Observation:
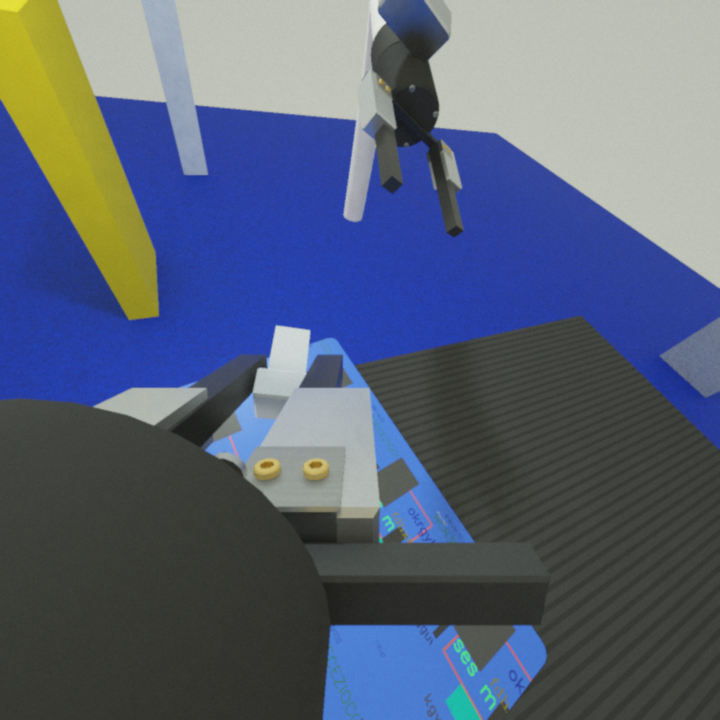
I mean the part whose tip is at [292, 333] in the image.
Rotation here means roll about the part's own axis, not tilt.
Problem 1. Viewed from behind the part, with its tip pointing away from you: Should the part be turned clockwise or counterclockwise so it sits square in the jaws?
Counterclockwise
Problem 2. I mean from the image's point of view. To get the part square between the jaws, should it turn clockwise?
No
